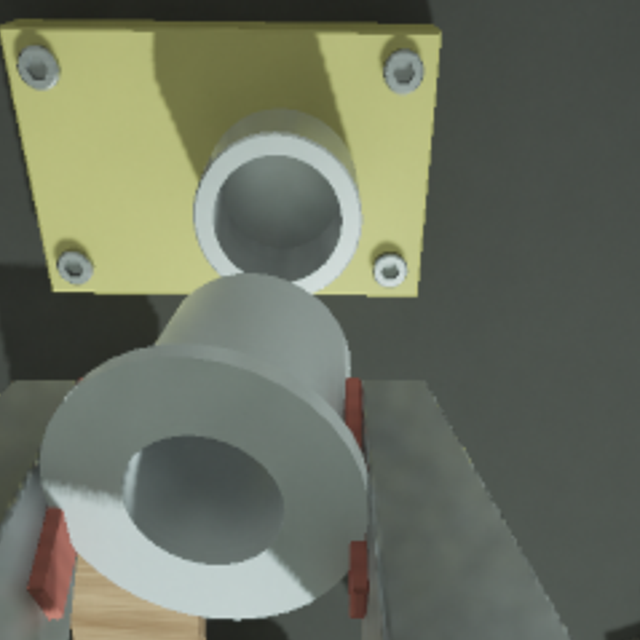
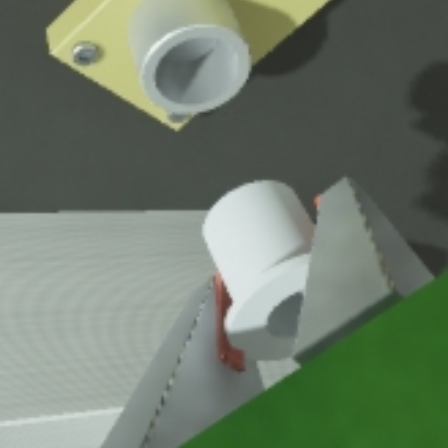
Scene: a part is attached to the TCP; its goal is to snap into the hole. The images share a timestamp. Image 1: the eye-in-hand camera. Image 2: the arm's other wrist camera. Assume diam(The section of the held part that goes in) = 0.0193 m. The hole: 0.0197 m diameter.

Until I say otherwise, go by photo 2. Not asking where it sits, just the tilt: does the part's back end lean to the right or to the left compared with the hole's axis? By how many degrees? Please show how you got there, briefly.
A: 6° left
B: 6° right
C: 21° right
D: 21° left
Leading end at (251, 218)
20 mm back along its center line: (293, 298)
If it were straight, that would be at (283, 305)
The difference has a component of 12.0 px to the right
At about 5.75 px/mm, that's 12.0 / 5.75 = 2.1 mm
Its back end leans asin(2.1 / 20) = 6° that way, so its leading end points to the left
Final answer: B

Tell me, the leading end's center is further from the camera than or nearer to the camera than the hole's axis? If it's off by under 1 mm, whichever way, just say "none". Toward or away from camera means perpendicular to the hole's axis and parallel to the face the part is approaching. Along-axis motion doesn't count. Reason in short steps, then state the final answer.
Photo 2: leading end at (251, 218), hole at (197, 72)
Photo 1: leading end at (257, 361), hole at (277, 222)
Let g be the gap along the axis, d the offset away from photo 2's camera, and s the offset to the right in photo 2
s ≈ 0.1 mm
In photo 2 it looks 29.4 mm out along the axis: 0.67 g + 0.74 d = 29.4
In photo 1 it looks 14.1 mm out along the axis: 0.32 g - 0.9 d - 0.31 s = 14.1
Solving: g = 44.0 mm, d = -0.1 mm
Final answer: none

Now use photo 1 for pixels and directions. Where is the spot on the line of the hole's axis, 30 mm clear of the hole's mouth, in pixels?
(266, 305)

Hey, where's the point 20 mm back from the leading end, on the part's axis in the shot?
(212, 477)

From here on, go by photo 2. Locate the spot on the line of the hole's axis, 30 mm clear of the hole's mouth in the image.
(231, 167)

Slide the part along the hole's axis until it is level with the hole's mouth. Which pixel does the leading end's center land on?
(197, 72)

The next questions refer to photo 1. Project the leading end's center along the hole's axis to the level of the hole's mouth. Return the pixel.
(276, 221)
